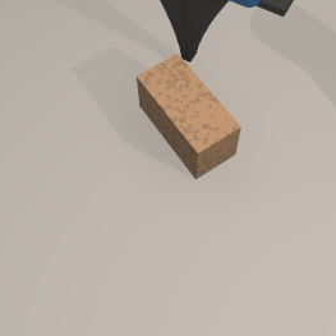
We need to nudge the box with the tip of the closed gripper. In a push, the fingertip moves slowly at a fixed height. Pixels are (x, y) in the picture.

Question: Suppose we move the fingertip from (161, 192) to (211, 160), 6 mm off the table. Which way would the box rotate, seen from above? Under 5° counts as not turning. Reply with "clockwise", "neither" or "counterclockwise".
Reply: counterclockwise
